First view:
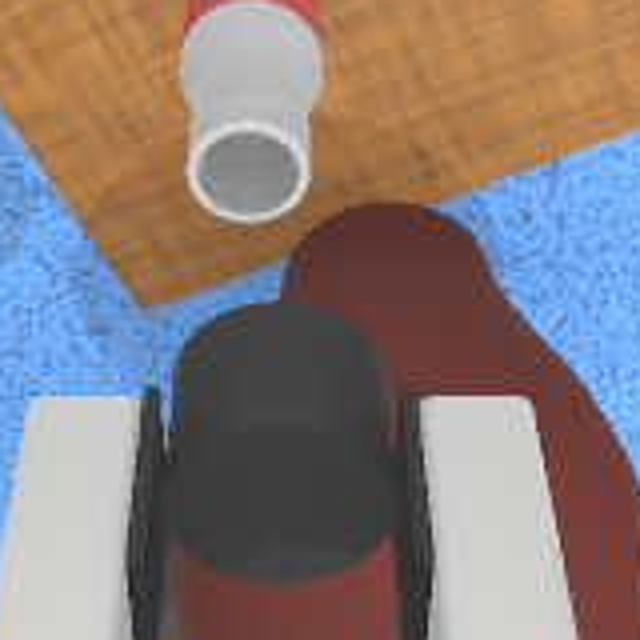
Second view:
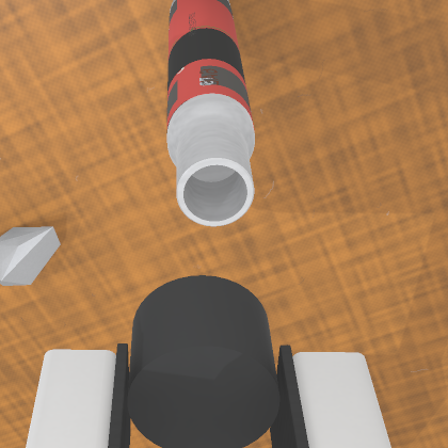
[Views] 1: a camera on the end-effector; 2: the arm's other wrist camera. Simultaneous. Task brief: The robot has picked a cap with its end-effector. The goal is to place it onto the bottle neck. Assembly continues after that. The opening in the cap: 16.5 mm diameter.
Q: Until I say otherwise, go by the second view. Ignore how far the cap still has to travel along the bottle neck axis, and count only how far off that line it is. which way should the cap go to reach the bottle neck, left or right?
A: right

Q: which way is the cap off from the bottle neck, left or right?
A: left

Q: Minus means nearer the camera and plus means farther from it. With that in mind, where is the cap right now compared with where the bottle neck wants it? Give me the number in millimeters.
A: +2.1 mm

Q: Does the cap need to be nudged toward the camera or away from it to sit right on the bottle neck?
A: Toward it
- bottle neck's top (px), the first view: (248, 174)
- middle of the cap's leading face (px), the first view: (279, 380)
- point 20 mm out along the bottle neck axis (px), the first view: (245, 280)
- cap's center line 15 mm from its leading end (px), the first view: (279, 496)
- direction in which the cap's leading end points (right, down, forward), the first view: [0.00, -0.61, 0.79]
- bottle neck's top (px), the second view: (215, 193)
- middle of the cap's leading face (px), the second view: (200, 330)
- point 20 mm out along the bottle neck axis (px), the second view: (220, 251)
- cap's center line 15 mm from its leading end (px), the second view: (202, 397)
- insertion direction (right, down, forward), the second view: [0.03, -0.61, 0.79]
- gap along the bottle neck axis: 3.84 cm
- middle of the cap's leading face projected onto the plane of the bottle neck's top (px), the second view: (195, 204)
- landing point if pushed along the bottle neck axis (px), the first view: (279, 157)

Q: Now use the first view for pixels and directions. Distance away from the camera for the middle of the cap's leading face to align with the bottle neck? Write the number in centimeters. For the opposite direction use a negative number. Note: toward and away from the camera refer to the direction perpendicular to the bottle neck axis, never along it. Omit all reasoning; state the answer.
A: 0.25

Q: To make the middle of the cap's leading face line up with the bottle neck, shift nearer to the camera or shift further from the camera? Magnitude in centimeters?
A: further, 0.25 cm
